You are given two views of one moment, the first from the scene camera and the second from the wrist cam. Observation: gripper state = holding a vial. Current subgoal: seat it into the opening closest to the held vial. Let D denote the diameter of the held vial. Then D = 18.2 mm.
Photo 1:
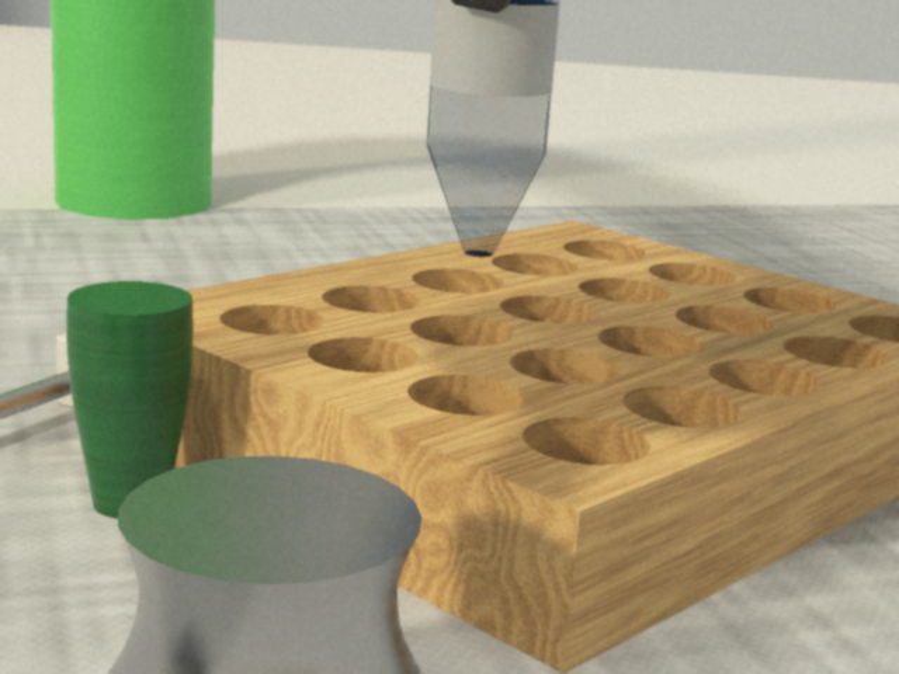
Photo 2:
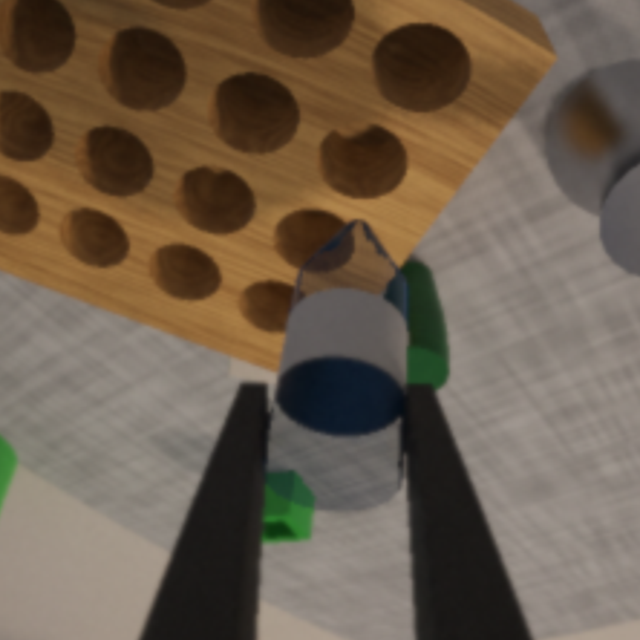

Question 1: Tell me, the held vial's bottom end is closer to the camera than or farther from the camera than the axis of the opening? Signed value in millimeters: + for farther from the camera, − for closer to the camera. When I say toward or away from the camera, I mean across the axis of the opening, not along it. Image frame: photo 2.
-0.5

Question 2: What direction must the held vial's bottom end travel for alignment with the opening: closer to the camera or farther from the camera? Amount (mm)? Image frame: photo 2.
0.5 mm farther

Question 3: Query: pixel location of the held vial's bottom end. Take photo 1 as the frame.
(478, 253)

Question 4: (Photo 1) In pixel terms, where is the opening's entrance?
(466, 394)

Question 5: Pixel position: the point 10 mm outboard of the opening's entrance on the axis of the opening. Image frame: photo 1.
(471, 334)

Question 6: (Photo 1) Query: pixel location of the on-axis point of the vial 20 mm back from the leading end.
(488, 124)

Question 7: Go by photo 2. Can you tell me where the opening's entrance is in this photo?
(362, 162)

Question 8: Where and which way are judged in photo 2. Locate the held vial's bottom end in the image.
(358, 229)

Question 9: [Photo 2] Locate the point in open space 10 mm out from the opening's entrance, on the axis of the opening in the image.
(358, 189)

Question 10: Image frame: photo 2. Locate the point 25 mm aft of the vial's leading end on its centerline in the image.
(347, 330)

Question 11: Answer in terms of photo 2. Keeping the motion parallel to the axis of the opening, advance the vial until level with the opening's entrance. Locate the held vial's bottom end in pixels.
(365, 160)

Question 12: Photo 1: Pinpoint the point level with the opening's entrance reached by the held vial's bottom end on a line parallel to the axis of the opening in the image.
(468, 396)

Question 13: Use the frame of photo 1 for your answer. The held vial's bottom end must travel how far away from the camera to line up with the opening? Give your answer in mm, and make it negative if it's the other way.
0.8
